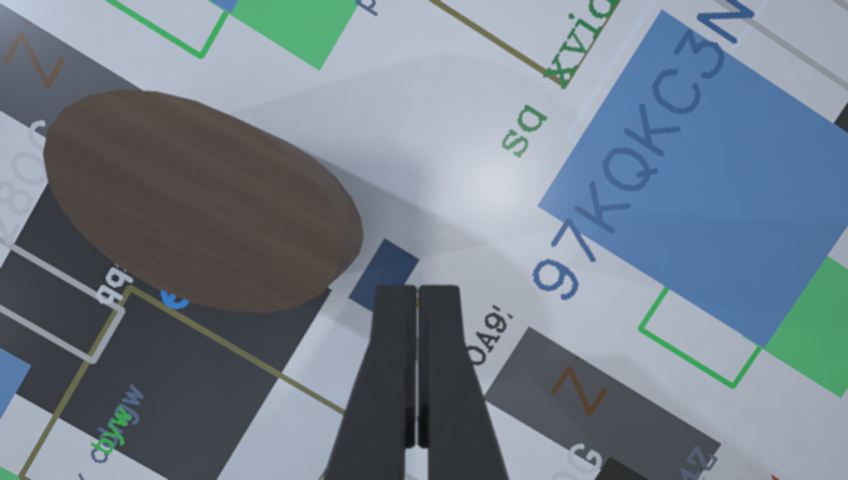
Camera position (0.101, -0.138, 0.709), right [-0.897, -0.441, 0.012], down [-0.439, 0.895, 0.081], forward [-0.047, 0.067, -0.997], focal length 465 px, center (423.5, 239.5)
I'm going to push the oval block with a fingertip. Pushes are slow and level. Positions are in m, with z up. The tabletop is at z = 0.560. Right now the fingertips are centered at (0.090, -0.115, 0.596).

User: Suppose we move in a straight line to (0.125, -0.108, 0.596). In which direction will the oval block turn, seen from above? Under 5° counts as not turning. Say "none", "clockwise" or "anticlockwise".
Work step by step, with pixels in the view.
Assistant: The push goes from (417, 306) to (279, 268).
In the view, it goes mostly left.
The center of mass is at (231, 203). Projected to the push's height, it's at (207, 203).
The push's line passes below the center of mass.
Pushing left, below the center of mass, turns it clockwise.
Answer: clockwise
